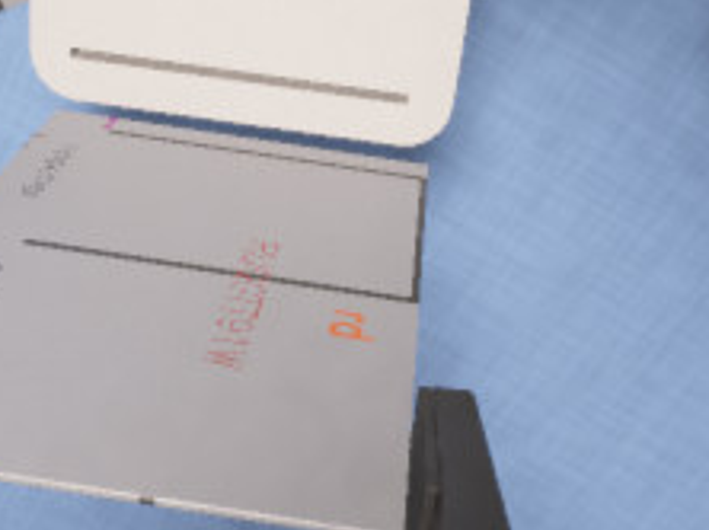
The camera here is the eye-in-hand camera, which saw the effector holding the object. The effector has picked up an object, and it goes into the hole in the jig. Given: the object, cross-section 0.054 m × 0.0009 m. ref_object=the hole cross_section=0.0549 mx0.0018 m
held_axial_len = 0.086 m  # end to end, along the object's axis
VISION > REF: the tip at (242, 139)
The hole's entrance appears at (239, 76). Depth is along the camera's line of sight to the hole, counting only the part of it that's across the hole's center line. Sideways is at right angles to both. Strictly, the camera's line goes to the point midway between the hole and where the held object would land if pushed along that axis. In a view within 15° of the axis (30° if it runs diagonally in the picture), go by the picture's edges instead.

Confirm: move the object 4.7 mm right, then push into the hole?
Not yet. That move goes the wrong way. Move the object 4.7 mm left. Then guide it straight in.
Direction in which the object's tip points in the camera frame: [0.09, -0.47, 0.88]
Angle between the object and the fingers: 4°
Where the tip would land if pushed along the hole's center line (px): (265, 89)
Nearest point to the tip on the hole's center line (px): (212, 124)
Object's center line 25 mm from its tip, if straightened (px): (211, 206)
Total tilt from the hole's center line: 0°
